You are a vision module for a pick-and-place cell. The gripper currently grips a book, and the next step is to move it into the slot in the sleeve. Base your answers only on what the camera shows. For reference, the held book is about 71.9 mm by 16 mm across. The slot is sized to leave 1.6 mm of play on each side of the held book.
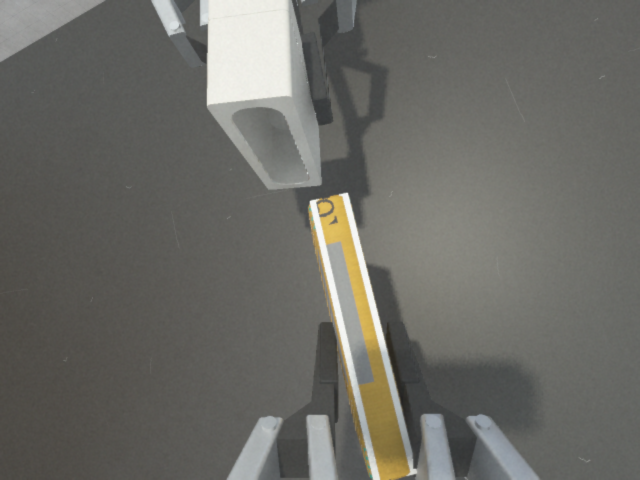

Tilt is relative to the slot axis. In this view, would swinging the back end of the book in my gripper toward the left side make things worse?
No
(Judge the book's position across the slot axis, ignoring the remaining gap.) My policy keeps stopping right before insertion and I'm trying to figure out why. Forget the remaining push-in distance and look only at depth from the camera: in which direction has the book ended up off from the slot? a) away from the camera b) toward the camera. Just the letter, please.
a
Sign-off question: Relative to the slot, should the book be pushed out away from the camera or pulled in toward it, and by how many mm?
In toward the camera, 7.6 mm
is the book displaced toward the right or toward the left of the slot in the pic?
toward the right
